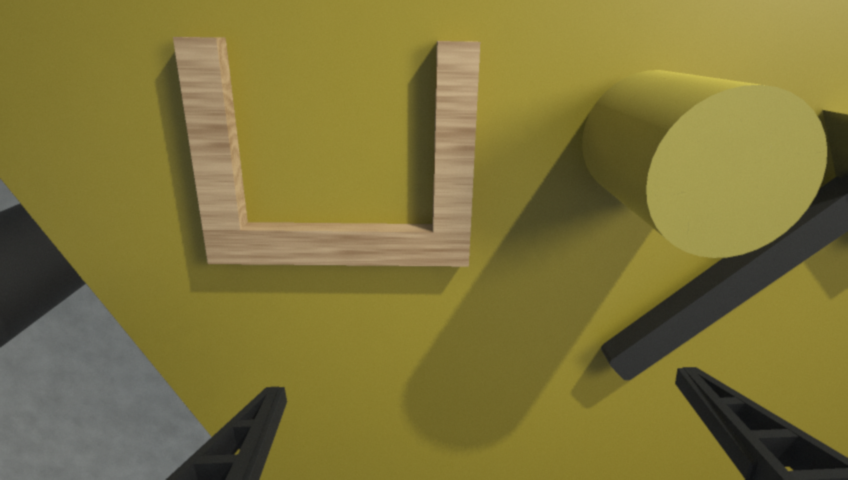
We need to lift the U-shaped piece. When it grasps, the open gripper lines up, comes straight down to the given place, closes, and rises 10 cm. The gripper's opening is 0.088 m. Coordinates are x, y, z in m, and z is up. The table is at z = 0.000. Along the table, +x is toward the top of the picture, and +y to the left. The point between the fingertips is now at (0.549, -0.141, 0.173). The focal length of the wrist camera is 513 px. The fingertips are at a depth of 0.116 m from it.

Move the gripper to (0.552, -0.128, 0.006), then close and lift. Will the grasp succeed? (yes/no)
yes
